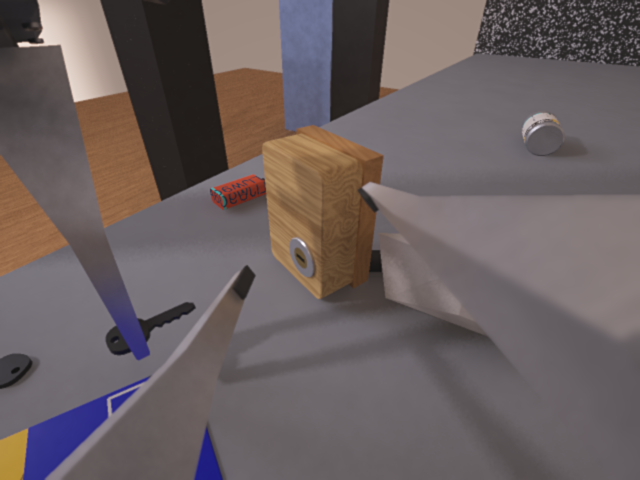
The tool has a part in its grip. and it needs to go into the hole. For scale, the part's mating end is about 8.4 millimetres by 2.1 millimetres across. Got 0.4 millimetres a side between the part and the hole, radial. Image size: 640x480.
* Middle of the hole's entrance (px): x=300, y=258
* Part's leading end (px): x=194, y=305
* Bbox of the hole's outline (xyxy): [296, 252, 304, 263]
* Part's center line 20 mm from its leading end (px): x=155, y=323
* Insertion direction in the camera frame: [0.80, -0.35, 0.49]
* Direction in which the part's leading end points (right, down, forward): [0.79, -0.36, 0.49]
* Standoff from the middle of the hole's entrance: 68.5 mm
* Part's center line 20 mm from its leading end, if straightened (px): x=155, y=323
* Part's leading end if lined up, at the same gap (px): x=194, y=306
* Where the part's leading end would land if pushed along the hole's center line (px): x=301, y=257
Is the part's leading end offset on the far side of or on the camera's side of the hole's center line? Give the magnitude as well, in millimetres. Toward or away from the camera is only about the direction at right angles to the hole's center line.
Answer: 1.5 mm to the camera's side
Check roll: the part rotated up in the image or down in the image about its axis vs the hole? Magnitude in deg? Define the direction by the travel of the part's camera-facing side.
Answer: Can't tell exactly from this view: probably between 6° up and 24° down. I'd look again from closer, or from another side.
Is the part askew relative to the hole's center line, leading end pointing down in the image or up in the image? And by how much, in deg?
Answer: 0°
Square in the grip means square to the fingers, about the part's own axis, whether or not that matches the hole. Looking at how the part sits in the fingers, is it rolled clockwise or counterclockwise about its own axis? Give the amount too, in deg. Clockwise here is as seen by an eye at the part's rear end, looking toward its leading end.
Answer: Hard to tell from this view: somewhere between 25° clockwise and 5° counterclockwise. A closer look or another angle would help.
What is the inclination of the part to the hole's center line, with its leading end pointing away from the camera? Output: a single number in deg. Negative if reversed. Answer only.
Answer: 0
